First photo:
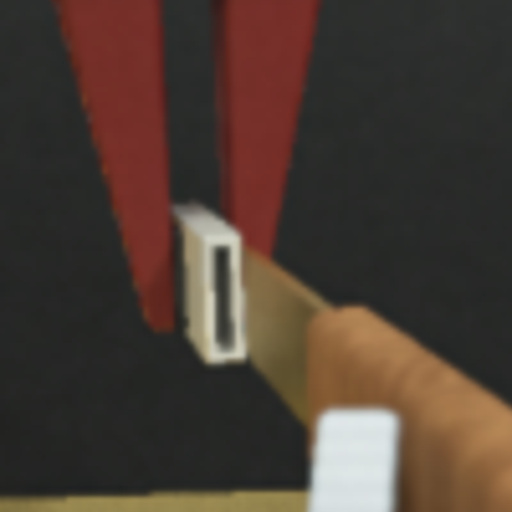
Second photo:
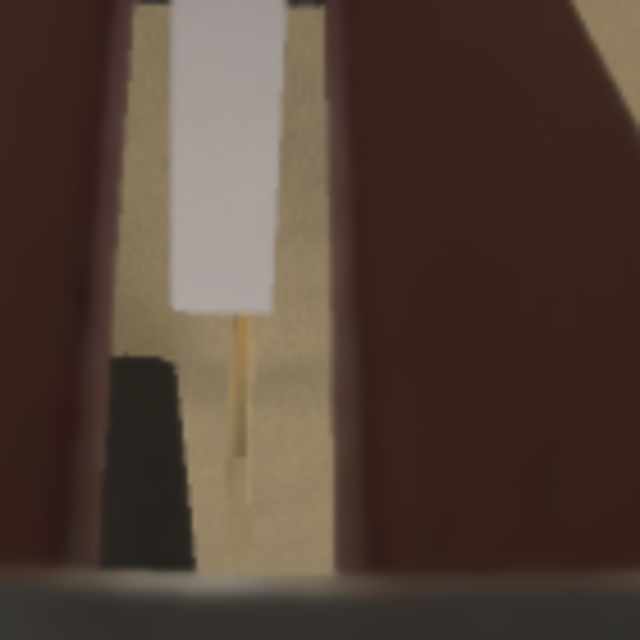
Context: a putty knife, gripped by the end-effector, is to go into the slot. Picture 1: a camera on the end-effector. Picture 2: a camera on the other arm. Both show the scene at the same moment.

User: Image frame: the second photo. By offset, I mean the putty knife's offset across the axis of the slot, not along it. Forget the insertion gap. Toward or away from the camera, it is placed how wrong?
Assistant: Too much toward the camera
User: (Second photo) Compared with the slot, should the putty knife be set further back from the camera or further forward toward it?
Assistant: Further back
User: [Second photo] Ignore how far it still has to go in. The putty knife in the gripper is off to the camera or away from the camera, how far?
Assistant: To the camera, 2.3 mm.
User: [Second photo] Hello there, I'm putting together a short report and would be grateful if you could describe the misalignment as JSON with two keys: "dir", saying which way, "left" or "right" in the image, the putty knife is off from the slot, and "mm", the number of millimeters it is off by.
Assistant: {"dir": "right", "mm": 1.5}
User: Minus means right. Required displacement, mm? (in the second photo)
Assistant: 1.5 mm
